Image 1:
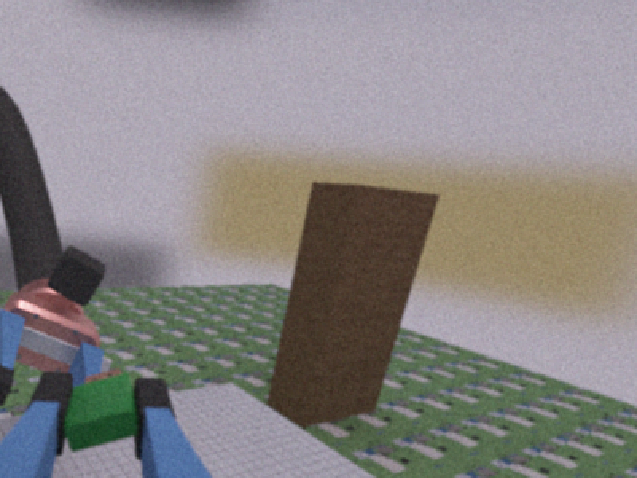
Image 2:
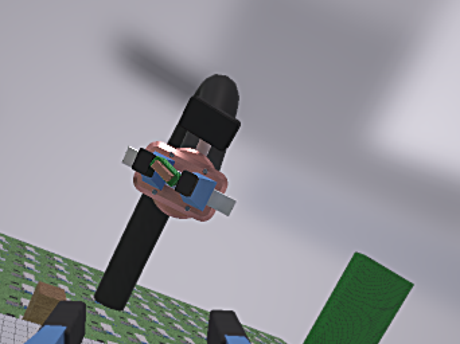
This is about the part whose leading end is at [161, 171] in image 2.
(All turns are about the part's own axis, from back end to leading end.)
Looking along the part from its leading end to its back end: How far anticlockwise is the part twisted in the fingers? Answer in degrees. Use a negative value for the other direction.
-19
